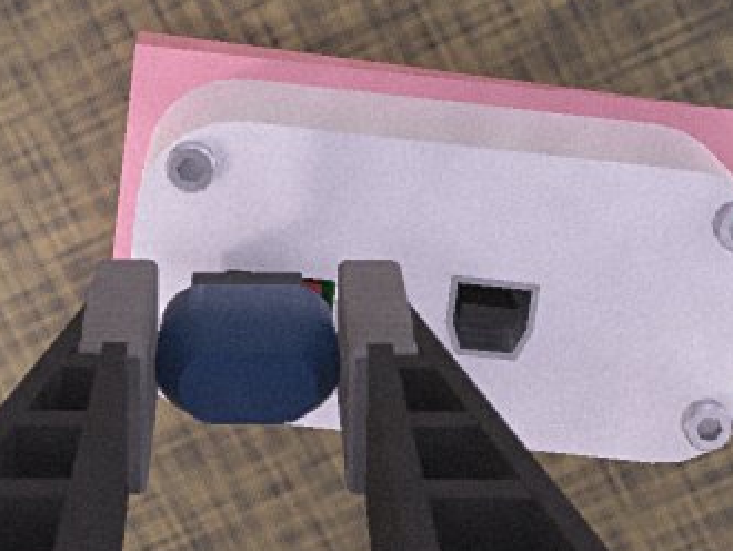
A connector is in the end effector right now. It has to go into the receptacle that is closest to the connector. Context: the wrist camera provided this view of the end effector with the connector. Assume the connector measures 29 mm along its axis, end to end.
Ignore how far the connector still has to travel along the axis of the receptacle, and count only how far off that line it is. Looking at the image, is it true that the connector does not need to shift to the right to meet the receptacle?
No
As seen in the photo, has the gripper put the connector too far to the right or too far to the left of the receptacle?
It has put it too far to the left.
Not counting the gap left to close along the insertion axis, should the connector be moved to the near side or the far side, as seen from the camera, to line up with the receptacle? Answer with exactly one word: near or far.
far
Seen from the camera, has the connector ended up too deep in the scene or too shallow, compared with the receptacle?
Too shallow
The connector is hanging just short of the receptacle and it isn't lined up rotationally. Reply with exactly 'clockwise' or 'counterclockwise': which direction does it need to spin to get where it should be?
clockwise
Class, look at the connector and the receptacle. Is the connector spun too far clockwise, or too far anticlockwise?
anticlockwise
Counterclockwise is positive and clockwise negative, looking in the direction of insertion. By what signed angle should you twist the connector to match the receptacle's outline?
-6°
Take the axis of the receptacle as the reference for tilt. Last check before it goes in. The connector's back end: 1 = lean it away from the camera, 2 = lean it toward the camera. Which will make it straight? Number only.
1
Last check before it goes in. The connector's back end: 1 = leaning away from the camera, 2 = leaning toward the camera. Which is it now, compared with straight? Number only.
2
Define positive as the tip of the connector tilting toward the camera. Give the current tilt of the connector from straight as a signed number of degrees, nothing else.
-7
